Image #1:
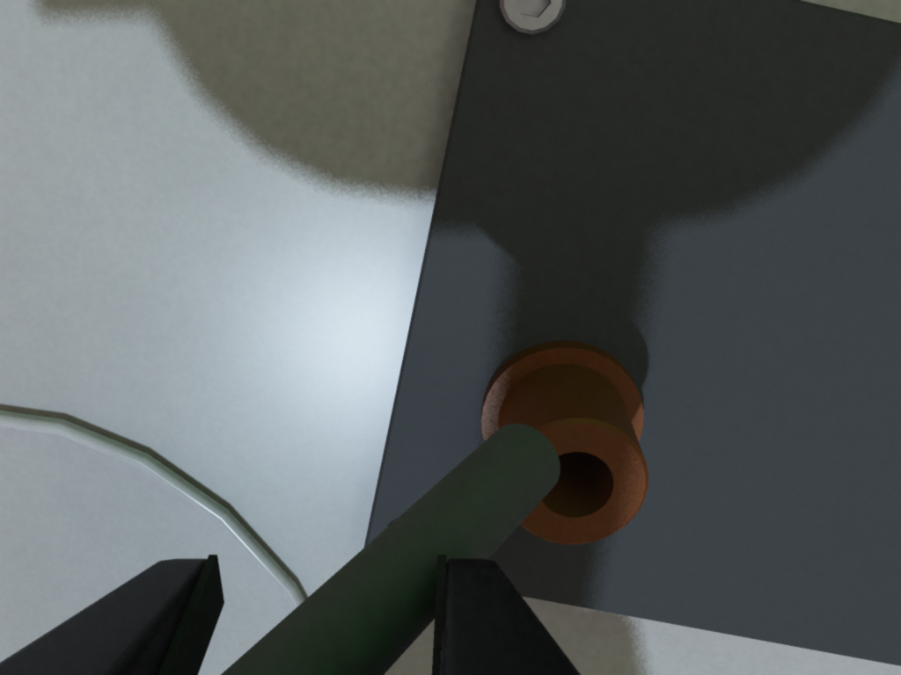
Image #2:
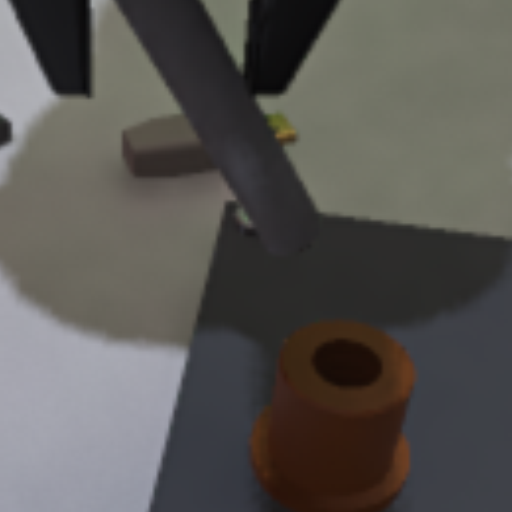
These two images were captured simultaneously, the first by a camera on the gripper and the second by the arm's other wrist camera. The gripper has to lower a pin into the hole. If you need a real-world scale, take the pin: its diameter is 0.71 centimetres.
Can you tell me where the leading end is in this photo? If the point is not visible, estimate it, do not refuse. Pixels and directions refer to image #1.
(528, 455)
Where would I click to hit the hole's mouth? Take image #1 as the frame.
(575, 485)
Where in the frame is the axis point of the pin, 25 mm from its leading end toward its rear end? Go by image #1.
(366, 615)
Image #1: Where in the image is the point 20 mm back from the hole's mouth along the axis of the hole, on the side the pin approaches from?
(601, 608)
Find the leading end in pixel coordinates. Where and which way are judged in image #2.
(296, 237)
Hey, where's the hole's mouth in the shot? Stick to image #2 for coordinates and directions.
(346, 363)
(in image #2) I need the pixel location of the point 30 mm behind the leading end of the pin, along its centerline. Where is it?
(174, 29)
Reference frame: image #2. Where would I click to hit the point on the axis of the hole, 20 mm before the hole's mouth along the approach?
(375, 224)
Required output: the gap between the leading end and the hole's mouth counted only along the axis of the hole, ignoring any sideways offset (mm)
11 mm
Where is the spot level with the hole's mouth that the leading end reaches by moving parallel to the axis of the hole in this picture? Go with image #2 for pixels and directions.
(286, 307)
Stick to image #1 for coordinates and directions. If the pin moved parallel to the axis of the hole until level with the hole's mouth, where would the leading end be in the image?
(521, 403)
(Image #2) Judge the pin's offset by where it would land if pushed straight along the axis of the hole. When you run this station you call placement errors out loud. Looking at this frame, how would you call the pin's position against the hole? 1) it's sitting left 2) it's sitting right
1
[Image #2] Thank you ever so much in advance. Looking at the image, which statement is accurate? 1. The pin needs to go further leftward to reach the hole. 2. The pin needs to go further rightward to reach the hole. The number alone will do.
2
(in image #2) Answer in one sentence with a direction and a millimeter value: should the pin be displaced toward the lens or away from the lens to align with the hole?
It should be displaced 8 mm toward the lens.
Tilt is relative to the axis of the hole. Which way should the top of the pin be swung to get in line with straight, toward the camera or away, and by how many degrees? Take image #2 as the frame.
Away from the camera, 9°
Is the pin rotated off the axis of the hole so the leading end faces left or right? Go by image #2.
Right
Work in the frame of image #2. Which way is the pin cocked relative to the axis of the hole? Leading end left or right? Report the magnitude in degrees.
Right, 29°
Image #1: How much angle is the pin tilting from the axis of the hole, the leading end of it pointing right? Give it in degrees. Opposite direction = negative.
29
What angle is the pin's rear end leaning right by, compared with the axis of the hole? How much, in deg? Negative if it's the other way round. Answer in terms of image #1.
-29
